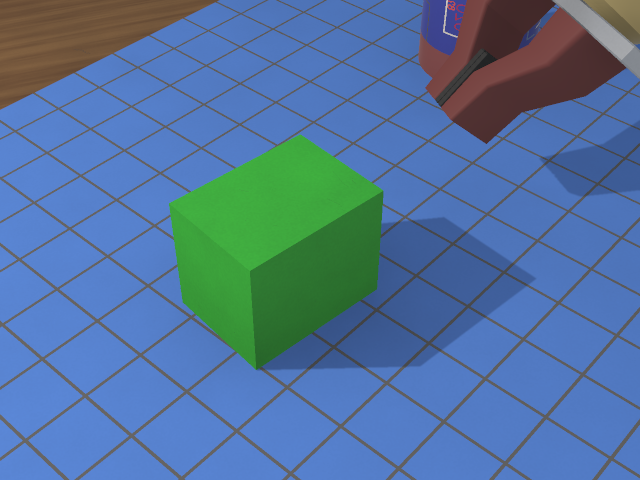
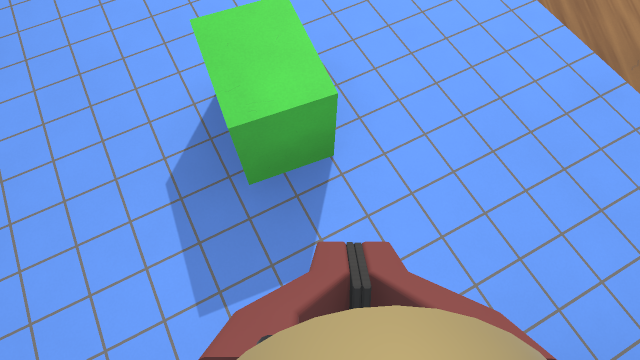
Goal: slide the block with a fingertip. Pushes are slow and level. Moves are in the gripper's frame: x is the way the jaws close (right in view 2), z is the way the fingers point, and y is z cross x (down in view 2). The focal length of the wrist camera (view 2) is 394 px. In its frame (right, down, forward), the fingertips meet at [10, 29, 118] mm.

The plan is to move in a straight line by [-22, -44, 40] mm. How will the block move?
It slides along with almost no turn.
